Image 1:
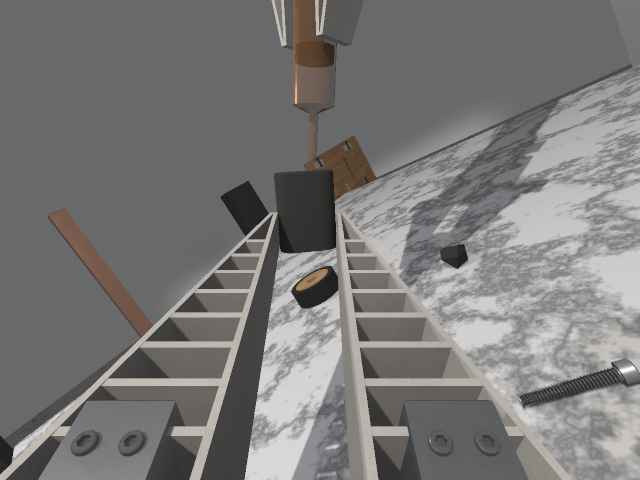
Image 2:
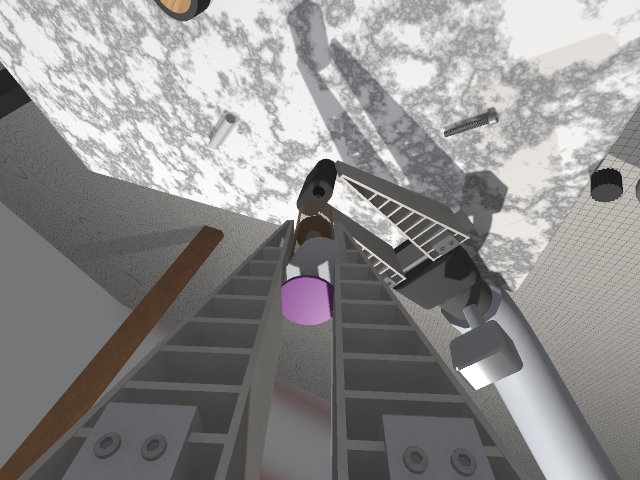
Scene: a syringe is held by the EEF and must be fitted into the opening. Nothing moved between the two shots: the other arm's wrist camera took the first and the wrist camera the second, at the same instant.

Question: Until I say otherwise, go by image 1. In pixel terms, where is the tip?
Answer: [312, 160]
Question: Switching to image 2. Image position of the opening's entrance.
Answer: [318, 192]
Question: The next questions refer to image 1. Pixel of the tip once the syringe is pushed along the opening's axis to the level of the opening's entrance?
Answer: [312, 170]
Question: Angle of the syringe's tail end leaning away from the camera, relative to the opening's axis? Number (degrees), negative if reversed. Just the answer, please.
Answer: -2.3
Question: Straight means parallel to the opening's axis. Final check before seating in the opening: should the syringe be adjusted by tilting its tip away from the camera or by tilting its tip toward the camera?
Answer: It should be adjusted by tilting its tip 2.3° toward the camera.
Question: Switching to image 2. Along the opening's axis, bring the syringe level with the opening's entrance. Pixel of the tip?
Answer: [318, 194]
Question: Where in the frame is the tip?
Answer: [317, 197]
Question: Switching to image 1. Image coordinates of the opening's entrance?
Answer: [315, 170]
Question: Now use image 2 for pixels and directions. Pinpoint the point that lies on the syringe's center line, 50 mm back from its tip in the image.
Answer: [313, 240]
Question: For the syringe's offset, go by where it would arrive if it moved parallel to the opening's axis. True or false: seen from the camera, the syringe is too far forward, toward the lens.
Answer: False
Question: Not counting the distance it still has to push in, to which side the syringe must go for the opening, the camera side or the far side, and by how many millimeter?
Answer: To the camera side, 1.4 mm.
